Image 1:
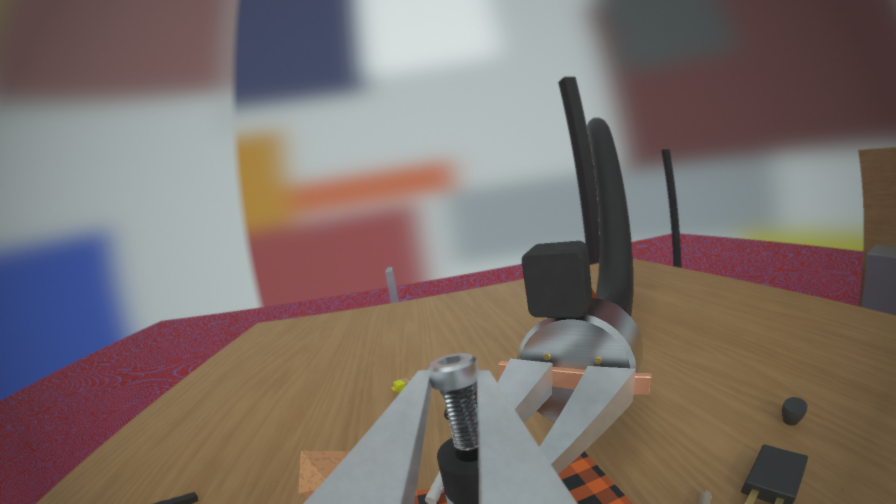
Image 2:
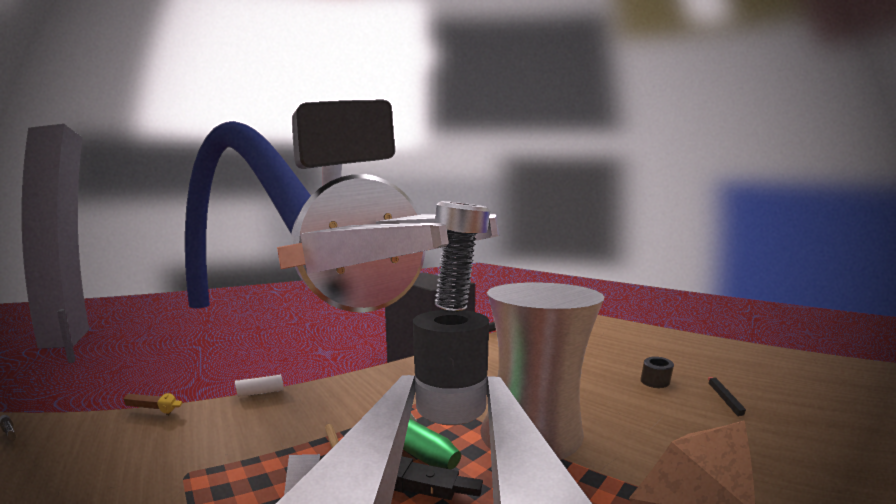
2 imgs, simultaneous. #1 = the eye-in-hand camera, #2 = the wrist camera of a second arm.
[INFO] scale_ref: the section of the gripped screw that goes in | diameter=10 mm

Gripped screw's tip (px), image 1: (469, 443)
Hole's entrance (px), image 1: (470, 452)
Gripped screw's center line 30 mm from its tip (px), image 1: (451, 362)
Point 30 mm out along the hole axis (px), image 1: (459, 379)
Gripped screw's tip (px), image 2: (450, 305)
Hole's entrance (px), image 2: (451, 319)
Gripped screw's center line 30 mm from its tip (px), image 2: (463, 206)
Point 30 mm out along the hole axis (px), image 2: (450, 220)
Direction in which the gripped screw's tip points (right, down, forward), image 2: [-0.12, 0.98, 0.18]
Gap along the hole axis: 4.4 mm
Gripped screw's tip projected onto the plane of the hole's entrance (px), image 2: (450, 319)
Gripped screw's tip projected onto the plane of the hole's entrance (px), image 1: (470, 452)
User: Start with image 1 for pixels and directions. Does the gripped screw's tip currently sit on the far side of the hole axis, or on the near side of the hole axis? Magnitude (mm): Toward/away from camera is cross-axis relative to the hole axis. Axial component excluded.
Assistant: Near side, 0.2 mm
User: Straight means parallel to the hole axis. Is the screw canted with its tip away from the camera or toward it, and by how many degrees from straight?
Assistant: Tip toward the camera, 9°
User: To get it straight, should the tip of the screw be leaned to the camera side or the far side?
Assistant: Lean it 9° to the far side.
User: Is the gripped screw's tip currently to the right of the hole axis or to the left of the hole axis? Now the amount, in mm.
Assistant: Left, 0.1 mm
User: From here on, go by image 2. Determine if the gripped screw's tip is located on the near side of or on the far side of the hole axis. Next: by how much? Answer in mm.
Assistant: Far side, 0.2 mm
